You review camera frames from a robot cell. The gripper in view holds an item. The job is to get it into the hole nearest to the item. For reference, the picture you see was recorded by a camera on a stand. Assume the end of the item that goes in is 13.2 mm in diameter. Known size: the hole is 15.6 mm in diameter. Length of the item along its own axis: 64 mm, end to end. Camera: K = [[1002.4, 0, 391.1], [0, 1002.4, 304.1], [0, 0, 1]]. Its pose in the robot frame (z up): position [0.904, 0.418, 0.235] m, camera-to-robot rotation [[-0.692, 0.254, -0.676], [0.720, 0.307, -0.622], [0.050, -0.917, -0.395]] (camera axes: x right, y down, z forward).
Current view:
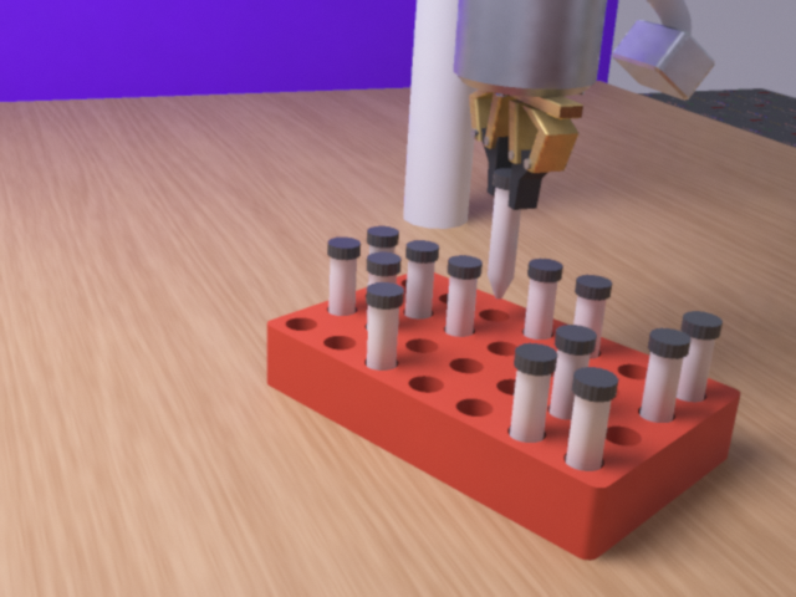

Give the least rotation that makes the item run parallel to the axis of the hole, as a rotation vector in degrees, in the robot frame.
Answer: [0, 0, 0]
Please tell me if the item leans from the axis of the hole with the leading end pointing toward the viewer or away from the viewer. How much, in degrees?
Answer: 0.0°
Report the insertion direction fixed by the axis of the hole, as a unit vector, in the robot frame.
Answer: [0.00, 0.00, -1.00]
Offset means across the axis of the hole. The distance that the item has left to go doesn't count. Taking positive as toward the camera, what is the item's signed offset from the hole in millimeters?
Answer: +2 mm
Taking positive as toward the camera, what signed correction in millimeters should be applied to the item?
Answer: -2 mm
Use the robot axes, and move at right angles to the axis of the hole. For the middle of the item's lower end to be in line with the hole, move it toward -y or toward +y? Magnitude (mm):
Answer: -y, 3 mm
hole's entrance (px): [494, 315]
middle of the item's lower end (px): [498, 298]
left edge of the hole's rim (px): [478, 313]
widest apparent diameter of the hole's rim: 31 px
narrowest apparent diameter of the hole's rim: 12 px
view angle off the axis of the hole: 66.5°
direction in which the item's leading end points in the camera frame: [-0.05, 0.92, 0.40]
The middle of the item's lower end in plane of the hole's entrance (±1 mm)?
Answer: no
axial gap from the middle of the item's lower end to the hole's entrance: 11 mm
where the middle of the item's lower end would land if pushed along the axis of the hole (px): [496, 317]
